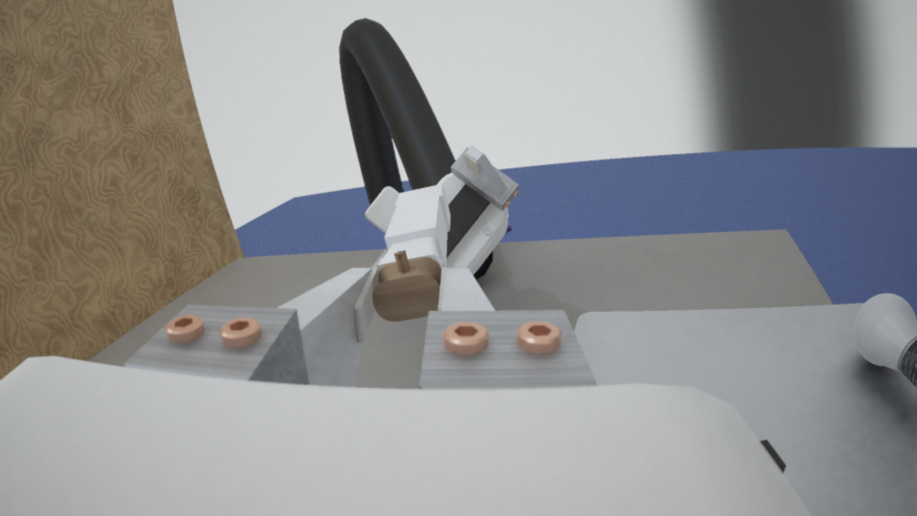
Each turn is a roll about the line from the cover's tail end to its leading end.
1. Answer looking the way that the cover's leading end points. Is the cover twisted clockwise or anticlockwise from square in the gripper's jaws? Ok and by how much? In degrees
12° anticlockwise
